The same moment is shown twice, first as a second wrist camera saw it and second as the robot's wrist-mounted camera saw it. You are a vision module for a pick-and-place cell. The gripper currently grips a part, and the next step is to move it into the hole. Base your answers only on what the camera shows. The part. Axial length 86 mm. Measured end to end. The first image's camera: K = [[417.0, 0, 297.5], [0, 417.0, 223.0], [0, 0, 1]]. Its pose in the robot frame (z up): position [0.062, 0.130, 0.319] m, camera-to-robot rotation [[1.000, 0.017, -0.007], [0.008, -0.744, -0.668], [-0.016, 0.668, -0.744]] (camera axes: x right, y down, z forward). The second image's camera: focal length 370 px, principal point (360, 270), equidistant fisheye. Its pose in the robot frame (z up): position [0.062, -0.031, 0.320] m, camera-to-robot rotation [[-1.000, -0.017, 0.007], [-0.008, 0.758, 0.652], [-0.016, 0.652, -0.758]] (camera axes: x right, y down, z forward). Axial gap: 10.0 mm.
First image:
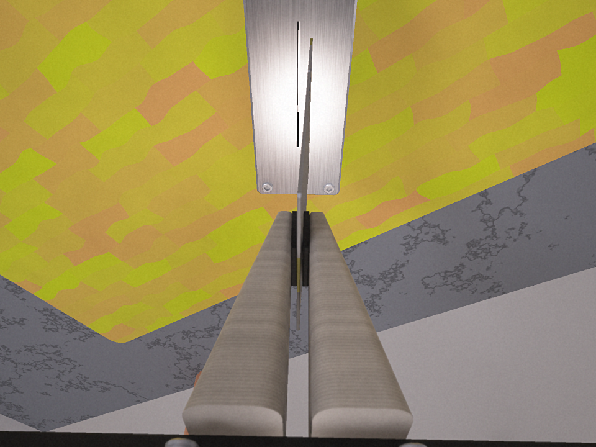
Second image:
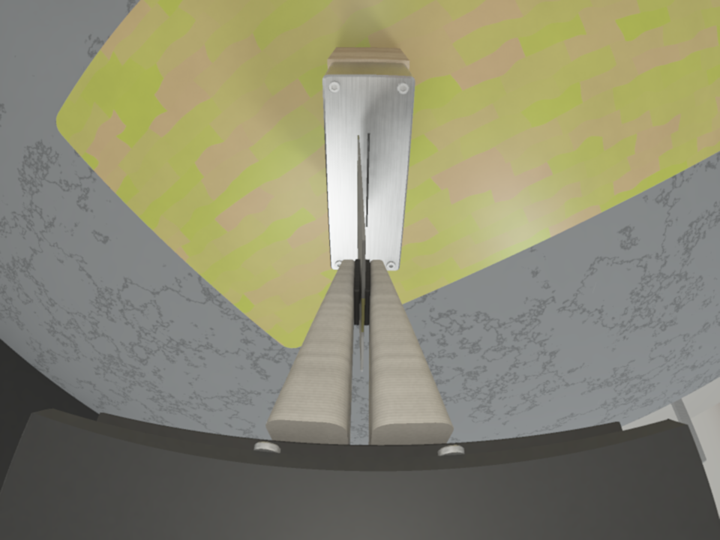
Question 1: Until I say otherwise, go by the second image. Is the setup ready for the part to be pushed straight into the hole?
No. Swing the part's tail end 2° to the left and 2° away from the viewer, pivoting on its tip. Move the part 4.7 mm to the right and 2.2 mm away from the viewer. Then push it straight in.
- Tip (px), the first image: (309, 106)
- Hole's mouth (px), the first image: (298, 90)
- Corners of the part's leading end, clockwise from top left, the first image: (310, 42), (312, 42), (309, 159), (307, 159)
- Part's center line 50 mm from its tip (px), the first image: (304, 185)
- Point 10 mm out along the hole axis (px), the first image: (297, 101)
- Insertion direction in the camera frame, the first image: [0.02, -0.67, 0.74]
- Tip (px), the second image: (357, 188)
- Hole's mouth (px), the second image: (367, 183)
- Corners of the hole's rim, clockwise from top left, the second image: (367, 135), (369, 135), (367, 225), (365, 225)
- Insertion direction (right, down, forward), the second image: [0.02, -0.65, 0.76]
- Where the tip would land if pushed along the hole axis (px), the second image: (358, 179)
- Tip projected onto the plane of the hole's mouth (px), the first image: (309, 96)
